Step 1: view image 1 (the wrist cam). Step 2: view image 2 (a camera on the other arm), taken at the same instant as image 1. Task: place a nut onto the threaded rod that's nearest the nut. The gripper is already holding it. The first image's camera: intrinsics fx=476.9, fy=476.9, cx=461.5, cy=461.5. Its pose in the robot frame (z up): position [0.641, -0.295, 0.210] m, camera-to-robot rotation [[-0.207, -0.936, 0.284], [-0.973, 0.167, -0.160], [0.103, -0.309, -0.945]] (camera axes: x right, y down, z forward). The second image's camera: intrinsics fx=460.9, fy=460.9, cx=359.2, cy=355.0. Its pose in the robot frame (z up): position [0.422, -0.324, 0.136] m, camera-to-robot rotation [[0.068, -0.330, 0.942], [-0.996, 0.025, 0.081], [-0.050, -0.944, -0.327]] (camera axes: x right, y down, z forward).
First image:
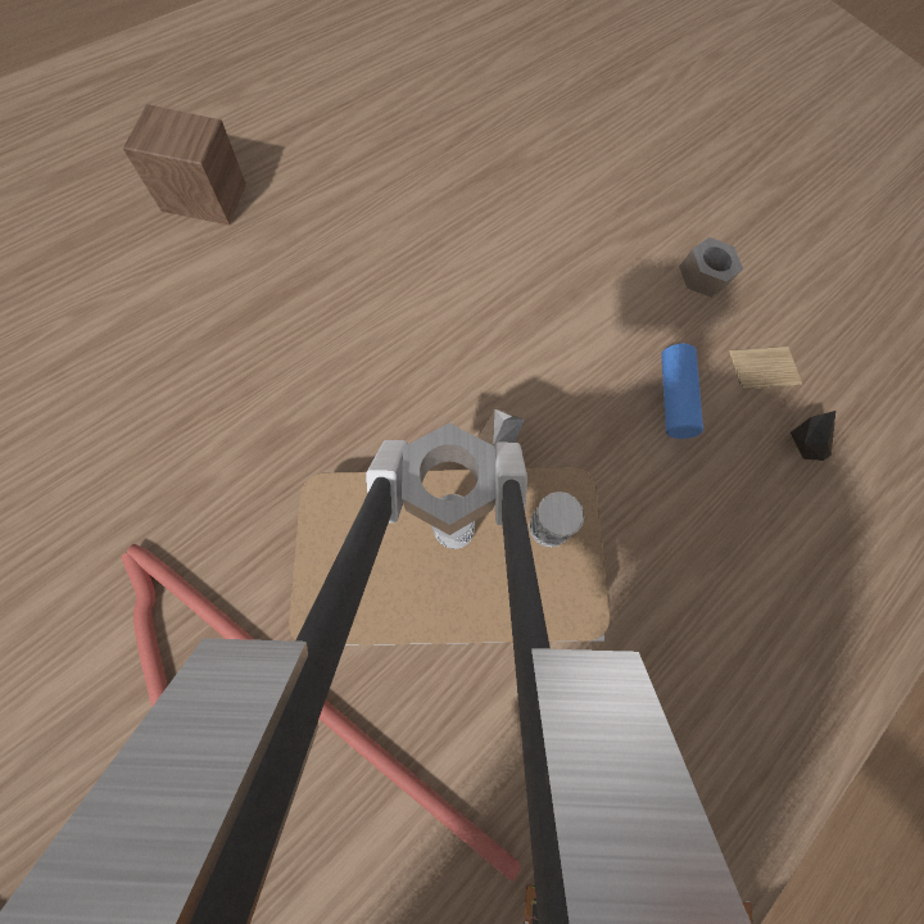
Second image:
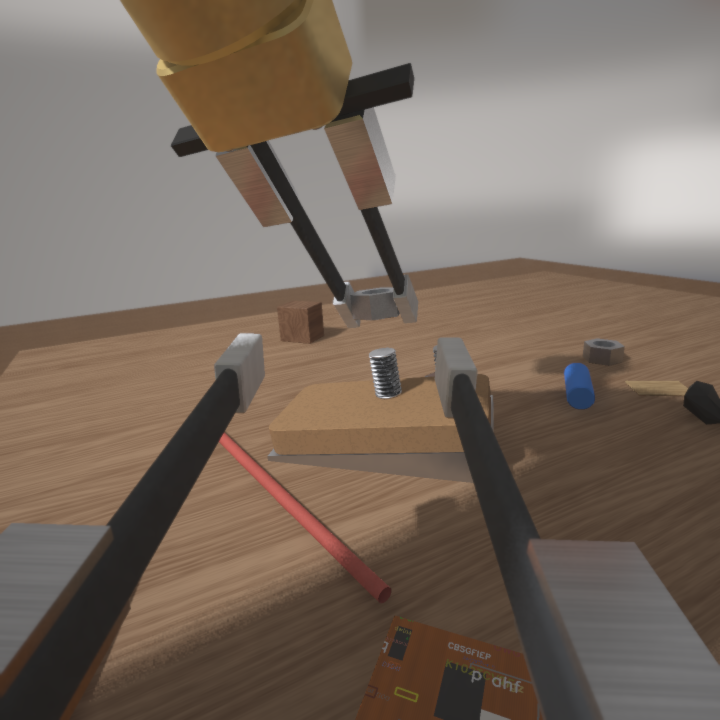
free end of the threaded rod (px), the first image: (452, 515)
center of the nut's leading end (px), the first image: (449, 486)
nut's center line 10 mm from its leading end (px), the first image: (449, 476)
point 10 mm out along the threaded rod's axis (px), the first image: (450, 509)
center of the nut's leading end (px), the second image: (378, 315)
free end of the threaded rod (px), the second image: (381, 351)
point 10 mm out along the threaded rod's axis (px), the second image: (379, 335)
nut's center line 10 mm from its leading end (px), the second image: (376, 297)
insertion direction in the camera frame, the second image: [0.17, 0.94, 0.29]
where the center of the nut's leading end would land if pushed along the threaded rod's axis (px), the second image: (383, 349)
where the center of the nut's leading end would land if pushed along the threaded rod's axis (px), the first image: (451, 502)
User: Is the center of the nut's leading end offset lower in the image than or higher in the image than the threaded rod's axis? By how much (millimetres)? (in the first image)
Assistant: 4.6 mm higher
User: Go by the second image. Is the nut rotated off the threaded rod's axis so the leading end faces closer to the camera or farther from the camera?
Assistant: closer
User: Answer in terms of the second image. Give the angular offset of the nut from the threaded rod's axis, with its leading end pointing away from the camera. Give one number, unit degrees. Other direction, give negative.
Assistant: -2
